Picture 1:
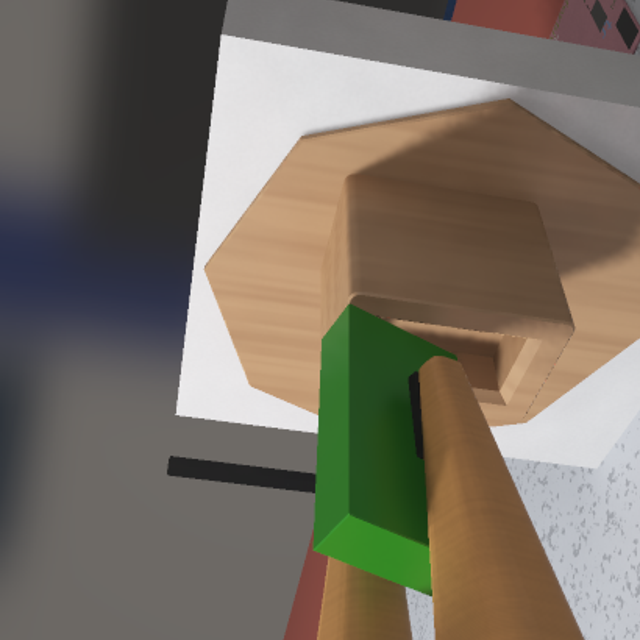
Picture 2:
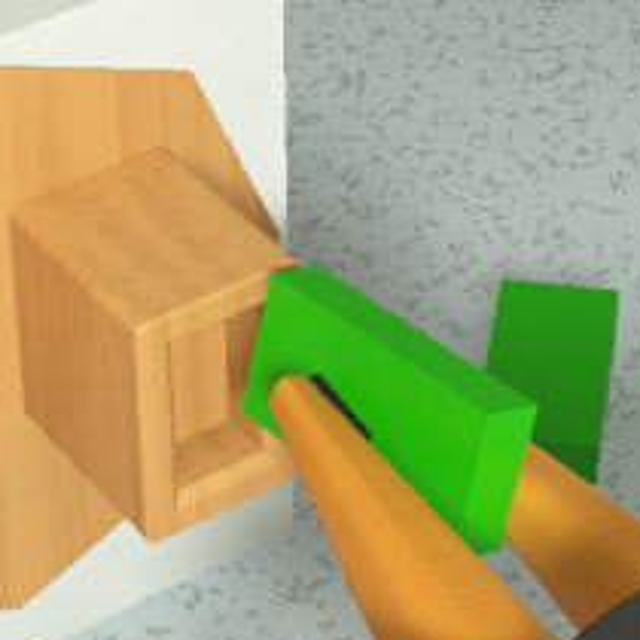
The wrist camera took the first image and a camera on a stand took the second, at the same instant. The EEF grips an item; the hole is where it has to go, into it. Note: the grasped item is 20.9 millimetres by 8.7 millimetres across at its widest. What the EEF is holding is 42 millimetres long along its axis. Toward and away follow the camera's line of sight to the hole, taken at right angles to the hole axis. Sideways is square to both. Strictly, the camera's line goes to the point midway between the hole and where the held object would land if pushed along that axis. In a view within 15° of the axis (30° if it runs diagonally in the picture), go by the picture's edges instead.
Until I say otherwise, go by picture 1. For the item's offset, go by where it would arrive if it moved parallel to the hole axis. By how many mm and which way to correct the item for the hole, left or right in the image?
9 mm right
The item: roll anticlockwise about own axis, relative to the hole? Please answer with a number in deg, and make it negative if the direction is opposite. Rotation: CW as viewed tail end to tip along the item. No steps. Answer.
-19
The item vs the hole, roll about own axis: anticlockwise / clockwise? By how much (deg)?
19° clockwise
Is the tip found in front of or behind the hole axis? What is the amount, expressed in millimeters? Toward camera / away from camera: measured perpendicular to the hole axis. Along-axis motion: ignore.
10 mm in front
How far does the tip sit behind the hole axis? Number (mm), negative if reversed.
-10
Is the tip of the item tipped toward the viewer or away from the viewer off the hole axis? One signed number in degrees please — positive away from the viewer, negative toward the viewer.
+6
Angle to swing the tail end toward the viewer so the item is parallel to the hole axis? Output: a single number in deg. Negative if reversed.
-6
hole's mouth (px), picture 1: [442, 363]
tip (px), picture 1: [389, 346]
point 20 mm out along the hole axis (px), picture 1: [455, 455]
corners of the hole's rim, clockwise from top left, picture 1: [379, 324], [529, 345], [500, 398], [360, 379]
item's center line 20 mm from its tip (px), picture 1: [394, 433]
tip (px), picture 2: [278, 338]
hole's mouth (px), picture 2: [224, 405]
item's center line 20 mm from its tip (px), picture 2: [377, 404]
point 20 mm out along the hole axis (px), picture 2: [307, 484]
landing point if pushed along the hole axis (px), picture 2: [260, 322]
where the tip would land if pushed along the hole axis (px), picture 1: [387, 328]
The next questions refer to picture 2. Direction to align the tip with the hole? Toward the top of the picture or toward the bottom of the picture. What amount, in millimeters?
12 mm down
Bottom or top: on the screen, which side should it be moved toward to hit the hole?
bottom
